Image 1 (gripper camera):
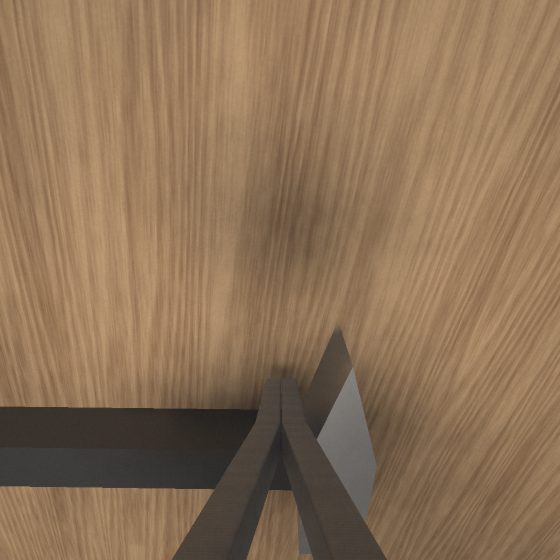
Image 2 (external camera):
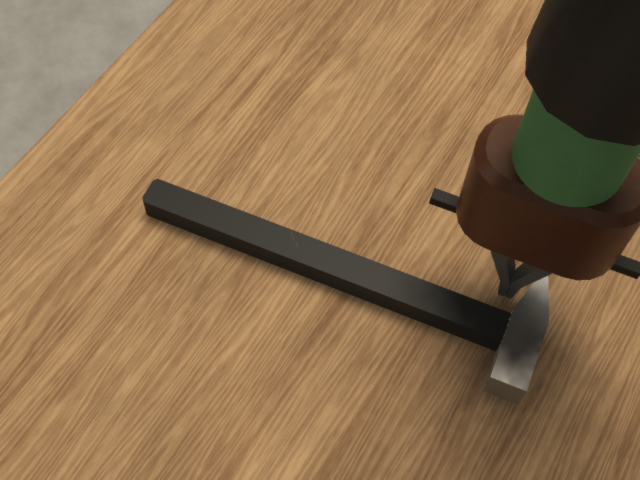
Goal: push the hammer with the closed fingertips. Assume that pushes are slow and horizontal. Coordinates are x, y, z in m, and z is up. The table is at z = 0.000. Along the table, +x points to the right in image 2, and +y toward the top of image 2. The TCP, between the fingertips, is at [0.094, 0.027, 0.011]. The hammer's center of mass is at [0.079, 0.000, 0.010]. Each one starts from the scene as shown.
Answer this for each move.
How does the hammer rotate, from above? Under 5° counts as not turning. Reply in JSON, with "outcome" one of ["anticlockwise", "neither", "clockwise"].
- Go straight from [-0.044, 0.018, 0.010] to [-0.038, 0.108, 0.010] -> {"outcome": "clockwise"}
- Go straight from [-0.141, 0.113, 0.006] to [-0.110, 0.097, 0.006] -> {"outcome": "neither"}
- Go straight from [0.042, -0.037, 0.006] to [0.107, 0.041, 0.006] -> {"outcome": "clockwise"}
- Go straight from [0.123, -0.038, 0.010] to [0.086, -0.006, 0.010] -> {"outcome": "neither"}
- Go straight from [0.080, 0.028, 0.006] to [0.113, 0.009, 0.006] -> {"outcome": "clockwise"}
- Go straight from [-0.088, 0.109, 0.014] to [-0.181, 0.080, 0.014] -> {"outcome": "neither"}
